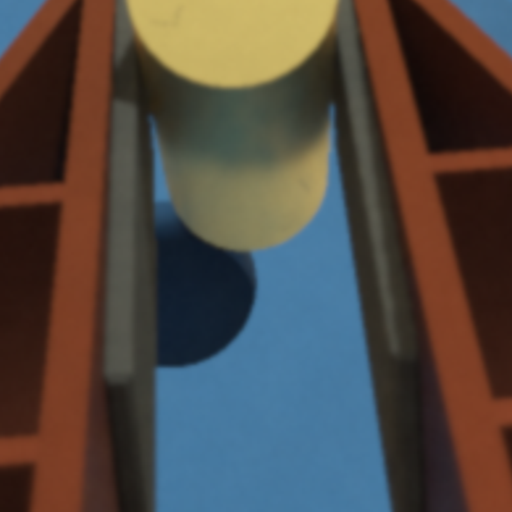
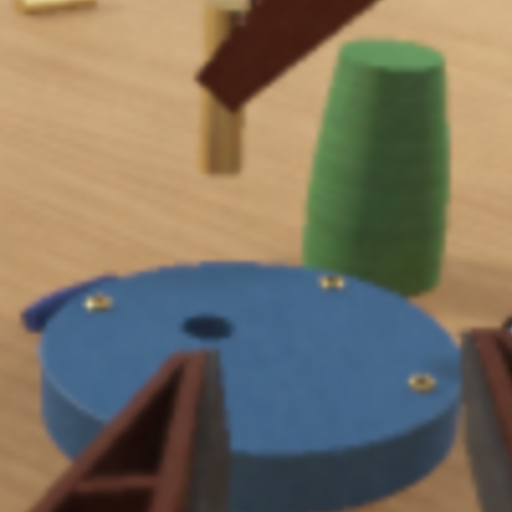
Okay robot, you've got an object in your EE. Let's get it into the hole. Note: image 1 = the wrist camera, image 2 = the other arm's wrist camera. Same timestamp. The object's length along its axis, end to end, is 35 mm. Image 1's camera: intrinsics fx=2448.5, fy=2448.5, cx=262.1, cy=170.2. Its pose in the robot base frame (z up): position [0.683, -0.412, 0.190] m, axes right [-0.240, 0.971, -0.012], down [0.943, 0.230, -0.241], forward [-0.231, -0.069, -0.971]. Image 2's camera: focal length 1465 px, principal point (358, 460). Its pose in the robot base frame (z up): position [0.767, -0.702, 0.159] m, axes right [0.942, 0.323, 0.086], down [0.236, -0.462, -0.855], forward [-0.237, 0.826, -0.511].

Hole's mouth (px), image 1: (171, 283)
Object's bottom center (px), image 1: (246, 171)
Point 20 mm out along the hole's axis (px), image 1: (156, 223)
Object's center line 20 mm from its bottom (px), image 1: (239, 78)
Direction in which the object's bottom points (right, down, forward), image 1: [0.01, 0.24, 0.97]
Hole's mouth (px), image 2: (208, 327)
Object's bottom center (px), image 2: (220, 169)
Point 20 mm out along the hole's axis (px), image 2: (211, 244)
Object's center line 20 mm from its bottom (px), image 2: (223, 77)
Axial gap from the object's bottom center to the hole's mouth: 34.7 mm
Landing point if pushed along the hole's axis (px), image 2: (214, 316)
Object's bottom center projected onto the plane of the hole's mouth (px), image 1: (255, 285)
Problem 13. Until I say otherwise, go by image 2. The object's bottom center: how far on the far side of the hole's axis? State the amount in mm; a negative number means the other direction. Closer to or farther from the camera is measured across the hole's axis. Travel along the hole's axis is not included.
6.0
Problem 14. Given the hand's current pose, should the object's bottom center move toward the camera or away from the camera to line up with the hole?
Toward
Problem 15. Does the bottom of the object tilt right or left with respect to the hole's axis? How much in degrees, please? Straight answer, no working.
0°
